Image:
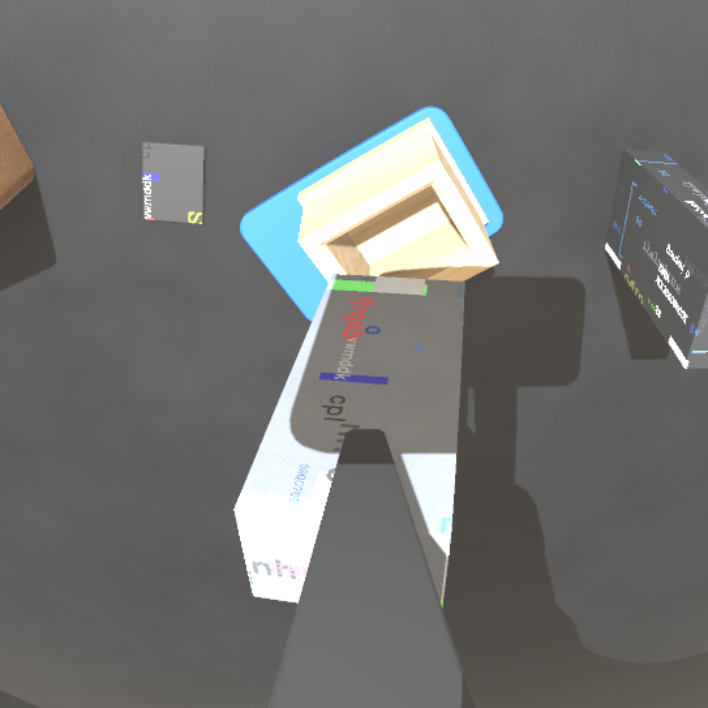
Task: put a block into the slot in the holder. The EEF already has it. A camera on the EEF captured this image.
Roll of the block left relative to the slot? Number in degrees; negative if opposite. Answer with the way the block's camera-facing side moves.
-31

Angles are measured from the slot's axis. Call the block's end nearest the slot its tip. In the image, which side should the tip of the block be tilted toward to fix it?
Left

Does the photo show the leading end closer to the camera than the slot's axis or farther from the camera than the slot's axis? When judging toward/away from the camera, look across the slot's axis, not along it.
closer

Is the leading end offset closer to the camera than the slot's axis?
yes

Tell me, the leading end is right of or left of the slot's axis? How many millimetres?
left, 2.9 mm

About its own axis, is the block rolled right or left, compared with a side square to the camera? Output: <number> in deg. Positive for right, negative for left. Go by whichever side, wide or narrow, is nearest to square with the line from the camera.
-10

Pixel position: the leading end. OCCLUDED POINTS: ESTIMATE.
[397, 316]

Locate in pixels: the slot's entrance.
[400, 251]

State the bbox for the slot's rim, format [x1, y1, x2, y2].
[325, 187, 473, 311]

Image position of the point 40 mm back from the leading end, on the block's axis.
[377, 409]

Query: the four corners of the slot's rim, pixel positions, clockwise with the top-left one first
[325, 247], [432, 187], [473, 257], [371, 311]

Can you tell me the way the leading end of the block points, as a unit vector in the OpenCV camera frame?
[0.14, -0.51, 0.85]

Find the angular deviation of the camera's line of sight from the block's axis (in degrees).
31°

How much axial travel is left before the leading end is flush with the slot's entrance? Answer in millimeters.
43.2 mm

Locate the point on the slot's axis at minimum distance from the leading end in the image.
[410, 325]

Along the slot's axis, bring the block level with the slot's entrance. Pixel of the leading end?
[390, 243]

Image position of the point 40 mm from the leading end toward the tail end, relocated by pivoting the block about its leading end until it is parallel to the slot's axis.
[407, 416]

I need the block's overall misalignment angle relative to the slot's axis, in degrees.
10°
